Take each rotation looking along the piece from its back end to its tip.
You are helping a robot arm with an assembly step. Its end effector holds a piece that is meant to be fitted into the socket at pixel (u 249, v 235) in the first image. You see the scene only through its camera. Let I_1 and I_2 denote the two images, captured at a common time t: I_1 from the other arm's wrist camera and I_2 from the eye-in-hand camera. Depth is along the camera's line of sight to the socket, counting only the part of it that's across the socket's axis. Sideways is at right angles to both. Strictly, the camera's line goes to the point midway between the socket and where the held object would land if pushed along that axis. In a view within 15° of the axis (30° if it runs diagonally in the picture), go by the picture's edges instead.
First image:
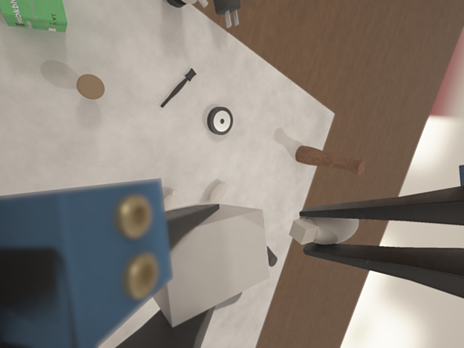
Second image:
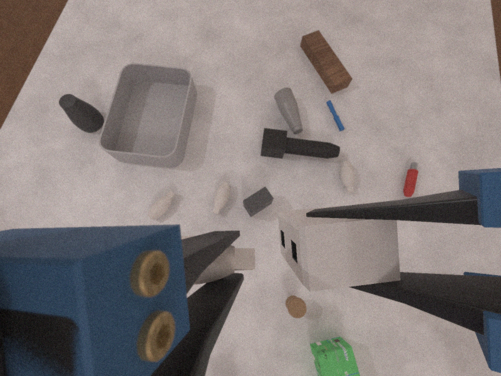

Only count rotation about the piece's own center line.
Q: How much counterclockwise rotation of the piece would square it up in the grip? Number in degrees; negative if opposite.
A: -24
